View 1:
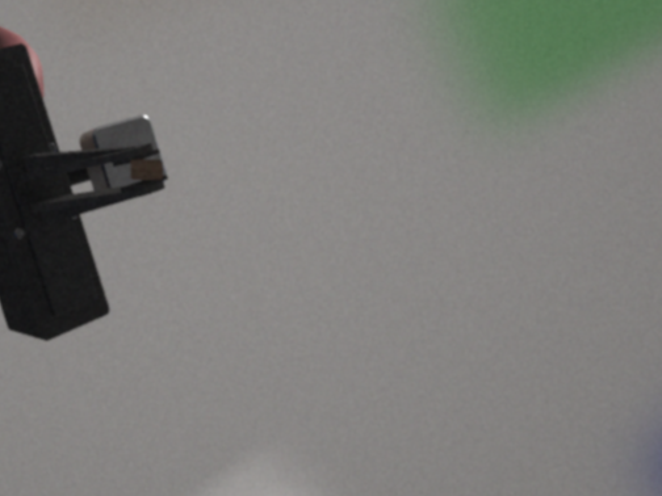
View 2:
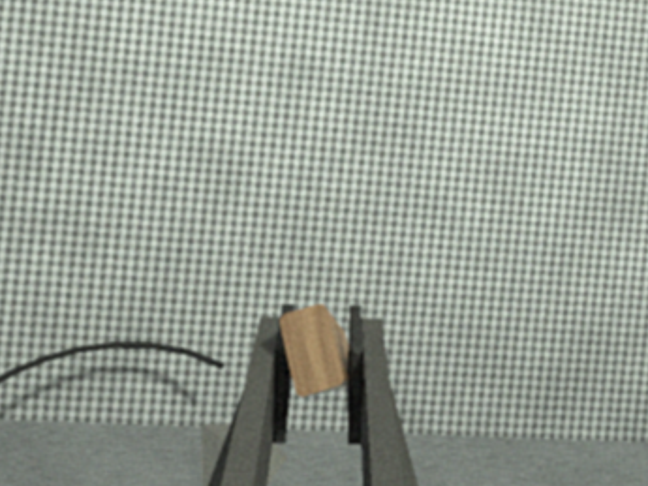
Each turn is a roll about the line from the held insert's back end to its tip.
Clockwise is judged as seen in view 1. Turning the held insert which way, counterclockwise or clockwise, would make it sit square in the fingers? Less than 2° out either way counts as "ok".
counterclockwise
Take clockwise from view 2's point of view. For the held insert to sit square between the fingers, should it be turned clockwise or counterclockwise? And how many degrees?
17° clockwise
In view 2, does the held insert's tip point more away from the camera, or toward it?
away
